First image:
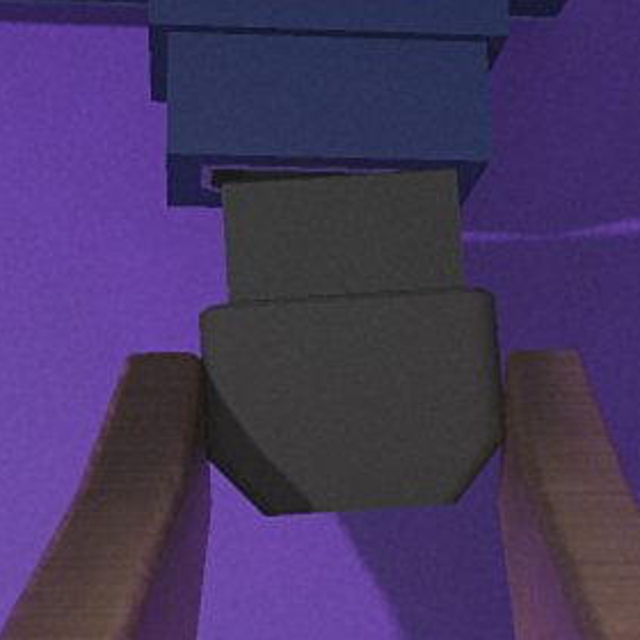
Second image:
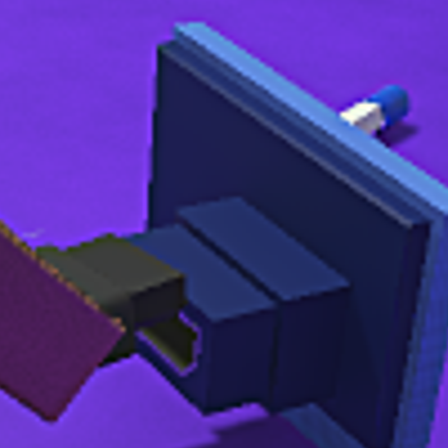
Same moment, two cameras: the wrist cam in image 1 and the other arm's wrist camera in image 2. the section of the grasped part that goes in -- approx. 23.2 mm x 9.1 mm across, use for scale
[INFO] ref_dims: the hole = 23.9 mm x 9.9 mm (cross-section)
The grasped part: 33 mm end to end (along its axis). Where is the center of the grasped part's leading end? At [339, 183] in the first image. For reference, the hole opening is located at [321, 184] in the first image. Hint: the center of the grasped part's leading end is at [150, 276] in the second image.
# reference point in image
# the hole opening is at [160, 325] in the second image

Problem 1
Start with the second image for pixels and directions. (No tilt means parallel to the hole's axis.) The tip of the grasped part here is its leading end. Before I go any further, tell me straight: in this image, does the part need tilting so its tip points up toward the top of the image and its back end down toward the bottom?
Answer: No

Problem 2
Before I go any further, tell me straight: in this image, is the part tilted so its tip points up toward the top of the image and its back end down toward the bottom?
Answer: Yes

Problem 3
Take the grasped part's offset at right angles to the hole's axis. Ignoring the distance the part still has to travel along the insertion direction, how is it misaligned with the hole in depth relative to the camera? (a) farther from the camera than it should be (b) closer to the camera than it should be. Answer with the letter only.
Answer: b

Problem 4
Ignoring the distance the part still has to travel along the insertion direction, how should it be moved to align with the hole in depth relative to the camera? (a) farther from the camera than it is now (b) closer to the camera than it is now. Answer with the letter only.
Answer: a

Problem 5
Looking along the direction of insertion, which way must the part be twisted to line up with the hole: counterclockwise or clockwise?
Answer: clockwise

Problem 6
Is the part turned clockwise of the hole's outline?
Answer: No.
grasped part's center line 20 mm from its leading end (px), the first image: [352, 381]
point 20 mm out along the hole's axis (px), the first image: [323, 366]
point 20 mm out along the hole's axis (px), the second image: [62, 349]
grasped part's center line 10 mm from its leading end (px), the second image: [102, 293]
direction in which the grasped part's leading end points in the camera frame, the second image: [0.82, -0.39, 0.41]
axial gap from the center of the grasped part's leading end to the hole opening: 3.2 mm
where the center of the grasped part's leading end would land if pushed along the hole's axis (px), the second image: [166, 272]
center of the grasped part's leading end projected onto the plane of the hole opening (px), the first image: [338, 153]

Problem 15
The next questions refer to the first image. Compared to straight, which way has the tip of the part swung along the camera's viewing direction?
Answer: Toward the camera

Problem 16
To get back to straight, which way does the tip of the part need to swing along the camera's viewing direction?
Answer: Away from the camera
